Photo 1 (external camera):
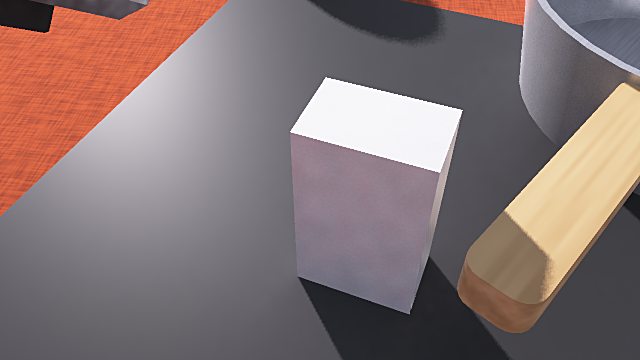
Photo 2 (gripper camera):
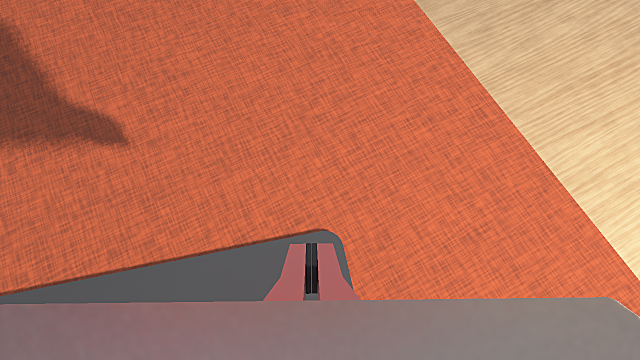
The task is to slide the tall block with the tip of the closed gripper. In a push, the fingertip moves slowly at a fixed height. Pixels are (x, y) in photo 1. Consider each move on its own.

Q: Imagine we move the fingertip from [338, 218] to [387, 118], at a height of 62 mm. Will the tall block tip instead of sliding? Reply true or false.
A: true

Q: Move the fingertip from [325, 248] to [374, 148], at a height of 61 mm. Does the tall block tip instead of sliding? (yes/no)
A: yes
